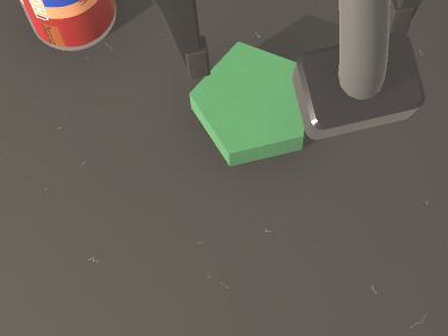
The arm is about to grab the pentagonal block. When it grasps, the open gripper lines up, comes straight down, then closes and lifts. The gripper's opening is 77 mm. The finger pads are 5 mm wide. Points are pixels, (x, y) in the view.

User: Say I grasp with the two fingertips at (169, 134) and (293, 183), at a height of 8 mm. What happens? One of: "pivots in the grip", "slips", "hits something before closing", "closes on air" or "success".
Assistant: slips
